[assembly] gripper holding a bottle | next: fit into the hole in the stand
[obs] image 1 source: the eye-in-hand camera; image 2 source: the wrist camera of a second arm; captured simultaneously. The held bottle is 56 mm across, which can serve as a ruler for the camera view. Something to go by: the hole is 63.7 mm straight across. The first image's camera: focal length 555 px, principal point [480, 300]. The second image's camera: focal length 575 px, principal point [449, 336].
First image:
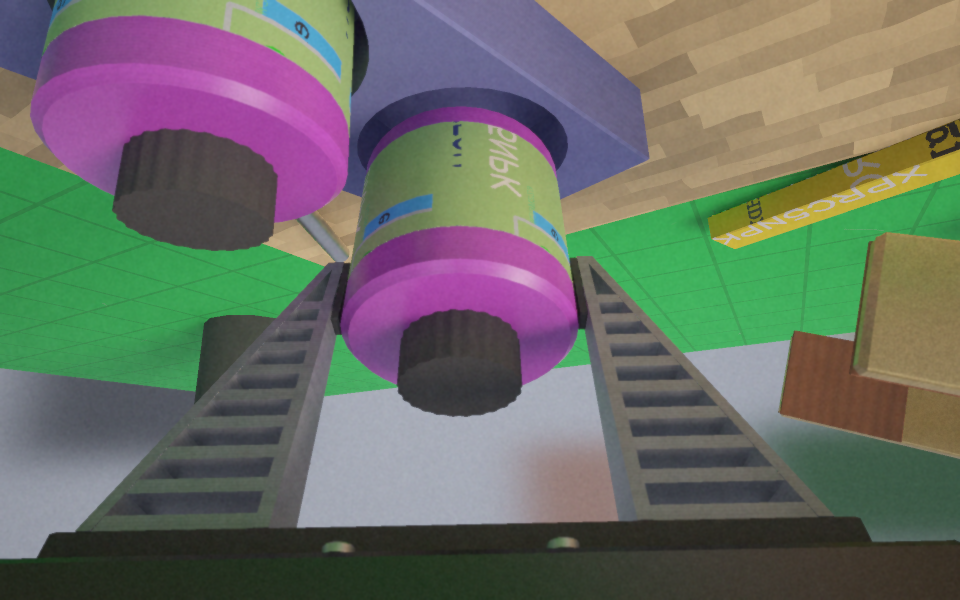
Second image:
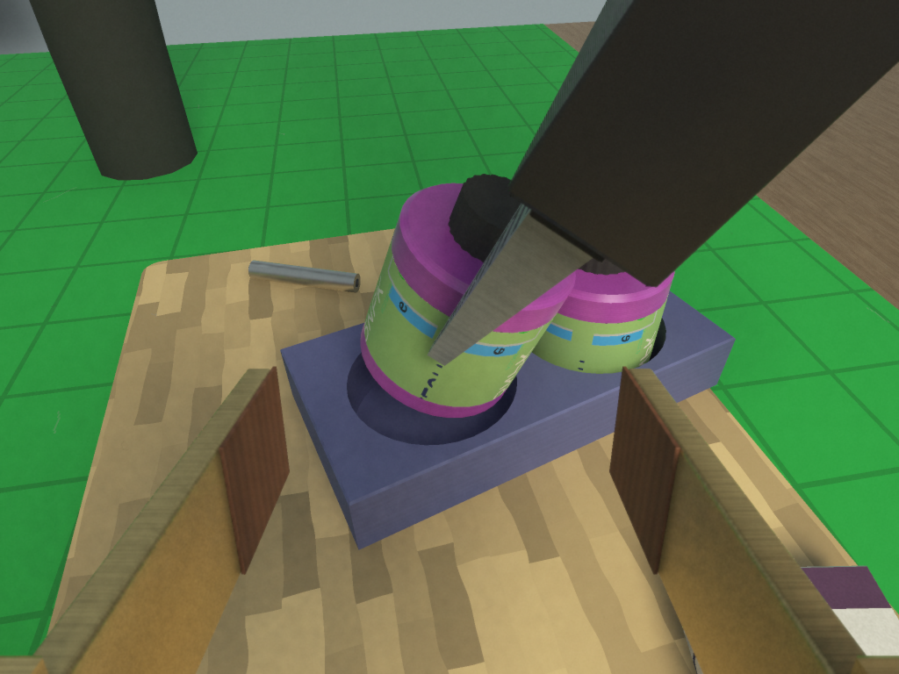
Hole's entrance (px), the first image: [463, 156]
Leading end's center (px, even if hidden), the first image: [461, 185]
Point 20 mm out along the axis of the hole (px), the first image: [464, 215]
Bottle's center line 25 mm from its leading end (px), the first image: [461, 247]
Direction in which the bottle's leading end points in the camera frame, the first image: [-0.01, -0.79, 0.61]
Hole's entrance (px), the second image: [432, 377]
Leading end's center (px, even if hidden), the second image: [435, 356]
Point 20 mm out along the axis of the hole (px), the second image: [430, 337]
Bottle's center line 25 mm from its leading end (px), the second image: [458, 308]
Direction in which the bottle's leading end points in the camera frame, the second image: [-0.32, 0.65, 0.69]
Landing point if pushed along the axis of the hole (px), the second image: [436, 377]
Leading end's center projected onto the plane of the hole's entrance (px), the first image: [460, 153]
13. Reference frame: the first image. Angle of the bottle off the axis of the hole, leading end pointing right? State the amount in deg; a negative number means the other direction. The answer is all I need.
+1
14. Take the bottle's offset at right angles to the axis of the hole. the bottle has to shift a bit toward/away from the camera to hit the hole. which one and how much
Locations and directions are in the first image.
away, 1.4 mm
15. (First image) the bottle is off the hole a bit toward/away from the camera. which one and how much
toward, 1.4 mm
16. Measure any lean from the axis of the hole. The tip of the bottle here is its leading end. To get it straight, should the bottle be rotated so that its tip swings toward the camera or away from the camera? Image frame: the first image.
Toward the camera
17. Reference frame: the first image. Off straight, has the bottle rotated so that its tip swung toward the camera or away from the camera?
Away from the camera
